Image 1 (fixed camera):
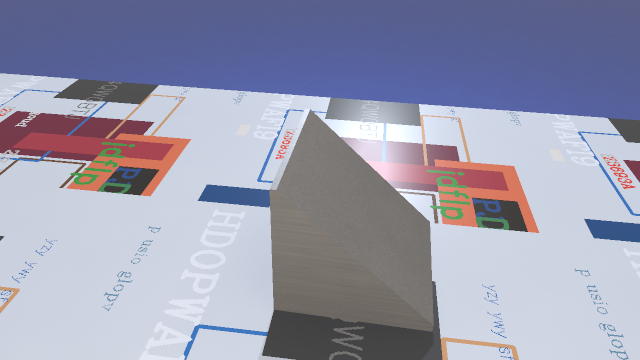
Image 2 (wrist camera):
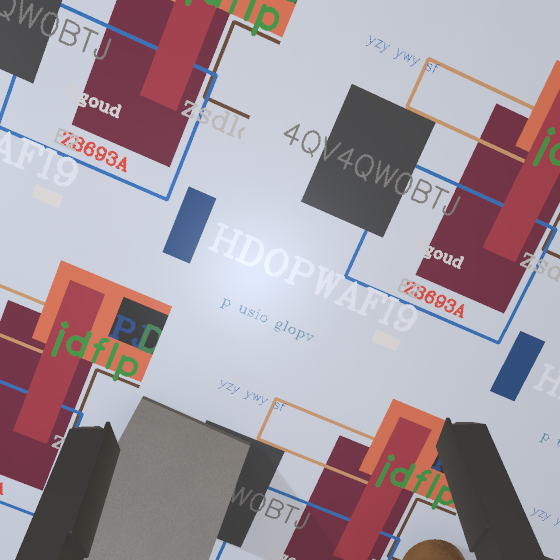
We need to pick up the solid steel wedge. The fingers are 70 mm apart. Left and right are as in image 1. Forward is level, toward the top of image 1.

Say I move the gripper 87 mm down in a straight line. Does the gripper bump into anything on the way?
No.
